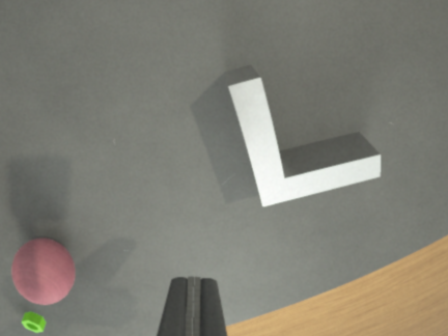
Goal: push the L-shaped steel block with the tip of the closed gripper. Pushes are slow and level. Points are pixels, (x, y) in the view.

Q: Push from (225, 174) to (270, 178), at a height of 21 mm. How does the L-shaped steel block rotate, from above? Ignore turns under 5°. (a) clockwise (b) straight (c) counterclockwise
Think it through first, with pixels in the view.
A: In the view, it goes mostly right.
The center of mass is at (291, 148). Projected to the push's height, it's at (293, 154).
The push's line passes below the center of mass.
Pushing right, below the center of mass, turns it counterclockwise.
Answer: c
